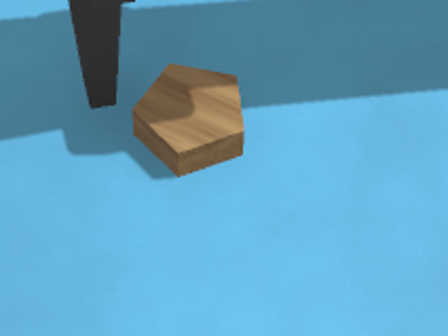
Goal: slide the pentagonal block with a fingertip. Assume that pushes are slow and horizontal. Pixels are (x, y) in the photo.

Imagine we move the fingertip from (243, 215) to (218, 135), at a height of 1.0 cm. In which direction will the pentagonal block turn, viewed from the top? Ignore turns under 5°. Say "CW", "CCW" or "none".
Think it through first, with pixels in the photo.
In the photo, it goes mostly up.
The center of mass is at (192, 118).
The push's line passes right of the center of mass.
Pushing up, right of the center of mass, turns it counterclockwise.
Answer: CCW
